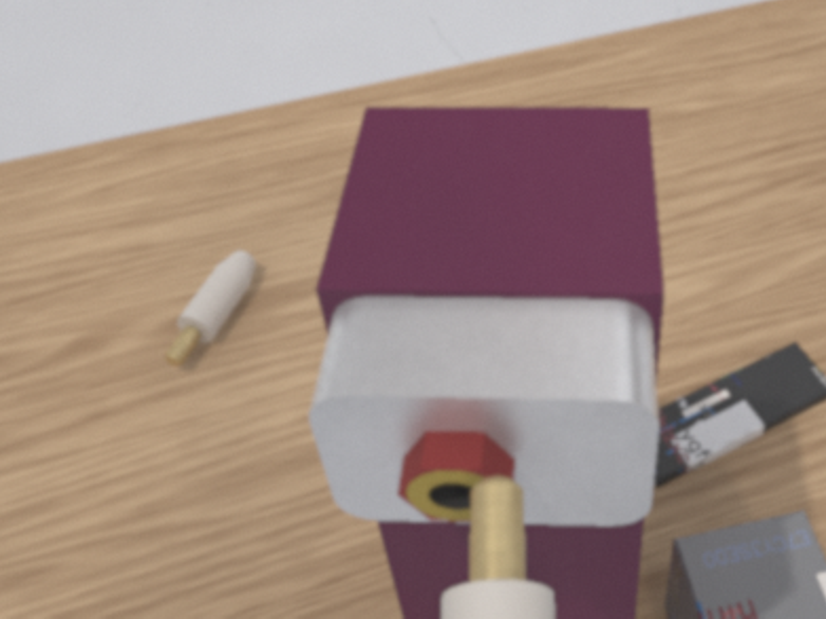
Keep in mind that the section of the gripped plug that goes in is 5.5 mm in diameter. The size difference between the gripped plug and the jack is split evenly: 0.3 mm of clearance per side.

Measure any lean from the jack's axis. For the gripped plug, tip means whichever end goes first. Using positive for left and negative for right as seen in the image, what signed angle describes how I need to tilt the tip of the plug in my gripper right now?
-5°

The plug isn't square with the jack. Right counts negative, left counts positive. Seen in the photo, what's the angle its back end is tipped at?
-5°

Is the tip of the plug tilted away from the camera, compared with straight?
No

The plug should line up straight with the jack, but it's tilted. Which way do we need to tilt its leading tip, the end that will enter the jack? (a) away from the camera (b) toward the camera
a

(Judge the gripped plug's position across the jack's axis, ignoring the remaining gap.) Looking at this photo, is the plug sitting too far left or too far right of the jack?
It's sitting too far right.

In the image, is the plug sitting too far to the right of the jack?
Yes

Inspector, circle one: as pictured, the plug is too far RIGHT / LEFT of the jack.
Right

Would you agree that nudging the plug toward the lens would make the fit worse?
Yes

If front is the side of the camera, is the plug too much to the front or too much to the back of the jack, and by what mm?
Too much to the front, 7.4 mm.

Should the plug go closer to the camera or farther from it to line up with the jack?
Farther
